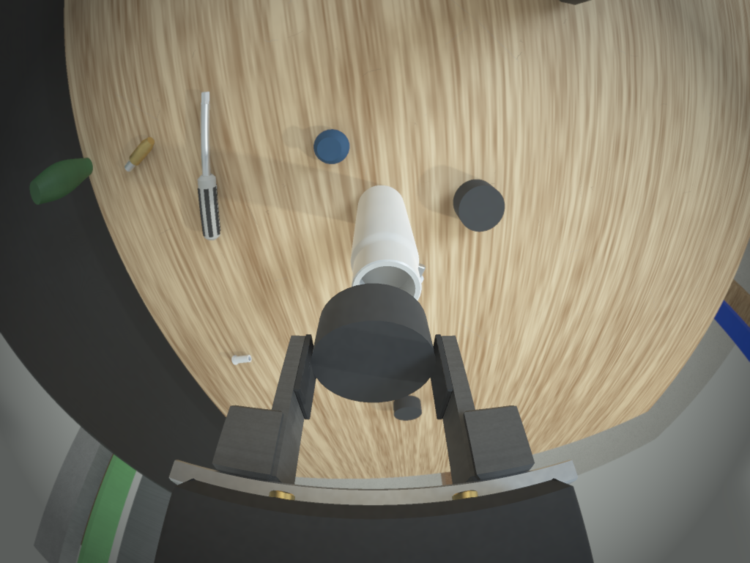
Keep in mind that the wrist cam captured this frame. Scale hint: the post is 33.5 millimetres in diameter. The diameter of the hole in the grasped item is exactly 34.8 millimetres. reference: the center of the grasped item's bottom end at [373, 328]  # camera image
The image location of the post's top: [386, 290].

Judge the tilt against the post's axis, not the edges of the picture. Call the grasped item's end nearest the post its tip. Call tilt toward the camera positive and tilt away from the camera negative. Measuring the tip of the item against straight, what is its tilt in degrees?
-2°
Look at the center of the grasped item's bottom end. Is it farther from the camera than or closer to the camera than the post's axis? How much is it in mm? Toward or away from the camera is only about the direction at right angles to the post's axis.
Closer, 9 mm
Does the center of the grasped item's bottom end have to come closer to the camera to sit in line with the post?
No
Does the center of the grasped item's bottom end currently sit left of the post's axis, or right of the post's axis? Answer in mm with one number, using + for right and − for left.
-6
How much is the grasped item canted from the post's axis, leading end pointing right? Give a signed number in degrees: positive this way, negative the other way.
0
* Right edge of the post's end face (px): [420, 289]
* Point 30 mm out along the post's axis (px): [389, 335]
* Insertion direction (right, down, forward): [-0.01, -0.55, 0.84]
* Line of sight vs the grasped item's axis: 41 degrees
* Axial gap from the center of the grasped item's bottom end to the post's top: 35 mm
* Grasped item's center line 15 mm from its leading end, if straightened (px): [373, 360]
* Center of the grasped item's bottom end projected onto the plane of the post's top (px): [373, 274]
